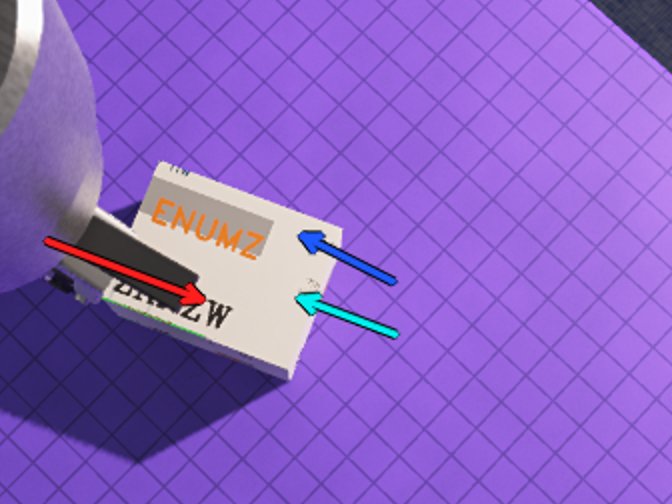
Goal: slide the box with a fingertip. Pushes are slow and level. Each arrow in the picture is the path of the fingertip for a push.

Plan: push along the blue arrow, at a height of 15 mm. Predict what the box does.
It slides, and turns counterclockwise by about 25° (seen from above).
